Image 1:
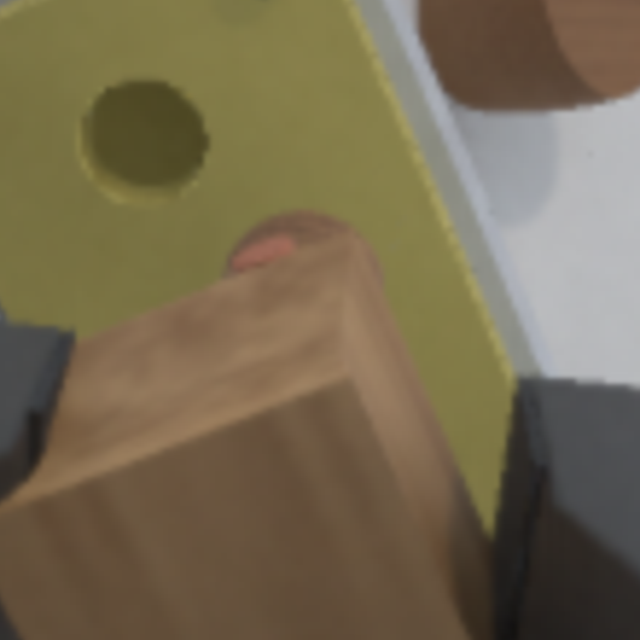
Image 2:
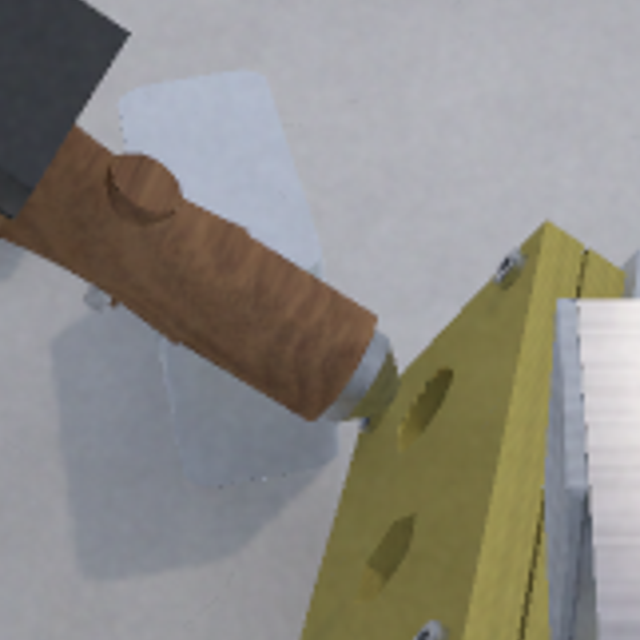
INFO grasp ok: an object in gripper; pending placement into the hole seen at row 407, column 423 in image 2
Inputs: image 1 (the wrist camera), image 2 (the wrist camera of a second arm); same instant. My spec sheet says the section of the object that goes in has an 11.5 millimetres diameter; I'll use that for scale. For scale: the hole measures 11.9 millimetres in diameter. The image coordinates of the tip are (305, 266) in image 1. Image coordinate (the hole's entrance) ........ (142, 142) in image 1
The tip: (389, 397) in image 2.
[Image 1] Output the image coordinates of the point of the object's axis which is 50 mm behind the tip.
(282, 495)
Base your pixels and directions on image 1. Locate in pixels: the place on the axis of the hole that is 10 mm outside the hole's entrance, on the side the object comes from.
(130, 169)
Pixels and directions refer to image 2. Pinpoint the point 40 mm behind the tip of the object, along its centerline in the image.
(89, 212)
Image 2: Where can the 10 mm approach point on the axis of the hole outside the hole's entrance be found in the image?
(357, 366)
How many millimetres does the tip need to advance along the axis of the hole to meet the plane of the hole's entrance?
9 mm
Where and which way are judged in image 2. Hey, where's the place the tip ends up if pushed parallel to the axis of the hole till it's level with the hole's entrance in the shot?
(453, 437)
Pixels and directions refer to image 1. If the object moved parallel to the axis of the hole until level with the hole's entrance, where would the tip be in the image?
(308, 237)
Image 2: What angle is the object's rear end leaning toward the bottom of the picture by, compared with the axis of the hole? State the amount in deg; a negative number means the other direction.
0.0
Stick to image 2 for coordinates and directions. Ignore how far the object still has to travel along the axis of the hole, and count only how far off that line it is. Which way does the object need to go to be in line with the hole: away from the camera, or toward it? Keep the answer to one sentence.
It needs to go away from the camera.
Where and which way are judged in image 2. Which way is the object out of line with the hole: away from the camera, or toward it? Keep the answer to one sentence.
It is out of line toward the camera.
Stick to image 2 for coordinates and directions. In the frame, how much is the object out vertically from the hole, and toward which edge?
1 mm, toward the bottom edge
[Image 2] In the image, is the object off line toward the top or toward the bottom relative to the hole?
Toward the bottom
